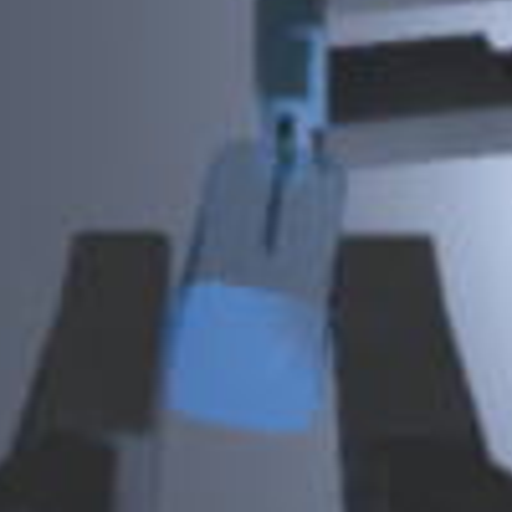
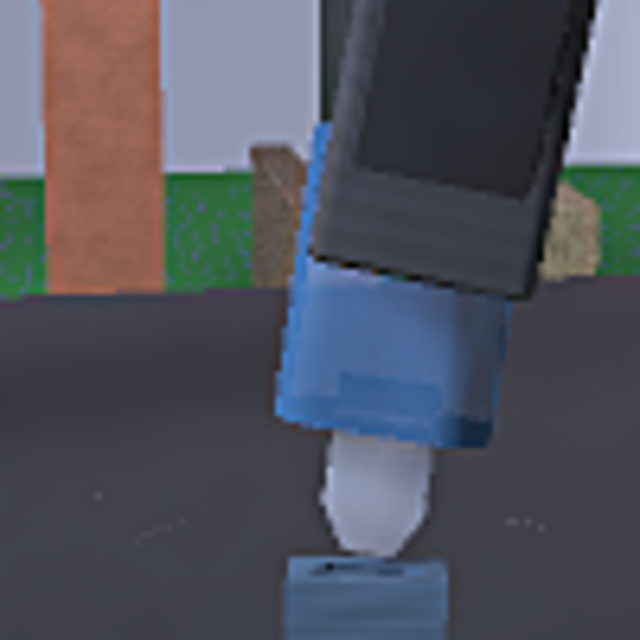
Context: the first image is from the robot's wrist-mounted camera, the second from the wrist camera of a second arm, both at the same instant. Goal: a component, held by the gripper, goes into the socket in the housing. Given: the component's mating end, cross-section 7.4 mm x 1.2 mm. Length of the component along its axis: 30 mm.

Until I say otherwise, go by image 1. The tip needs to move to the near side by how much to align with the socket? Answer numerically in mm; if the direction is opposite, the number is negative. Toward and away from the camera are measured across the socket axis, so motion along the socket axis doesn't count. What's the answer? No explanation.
0.0
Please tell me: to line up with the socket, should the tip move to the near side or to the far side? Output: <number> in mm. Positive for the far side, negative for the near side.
0.0
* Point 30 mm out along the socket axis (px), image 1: x=269, y=377
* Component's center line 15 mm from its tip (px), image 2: x=396, y=348
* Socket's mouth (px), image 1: x=284, y=142
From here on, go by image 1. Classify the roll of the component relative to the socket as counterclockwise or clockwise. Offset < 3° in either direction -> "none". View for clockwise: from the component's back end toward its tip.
Clockwise
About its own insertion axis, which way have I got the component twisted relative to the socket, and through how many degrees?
Clockwise, through 7 degrees.
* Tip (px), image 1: x=284, y=150
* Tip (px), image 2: x=368, y=553
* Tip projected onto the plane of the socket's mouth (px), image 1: x=285, y=142
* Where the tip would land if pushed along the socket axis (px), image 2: x=367, y=569
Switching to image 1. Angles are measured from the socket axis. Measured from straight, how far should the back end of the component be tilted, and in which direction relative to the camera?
6°, away from the camera
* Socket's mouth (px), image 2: x=367, y=569
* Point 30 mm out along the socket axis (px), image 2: x=376, y=155
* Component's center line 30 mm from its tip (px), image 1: x=246, y=358
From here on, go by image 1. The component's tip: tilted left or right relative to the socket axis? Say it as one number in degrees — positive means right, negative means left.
4
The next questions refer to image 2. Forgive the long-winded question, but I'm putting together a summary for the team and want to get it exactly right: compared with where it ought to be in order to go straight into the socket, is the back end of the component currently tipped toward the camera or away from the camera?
Away
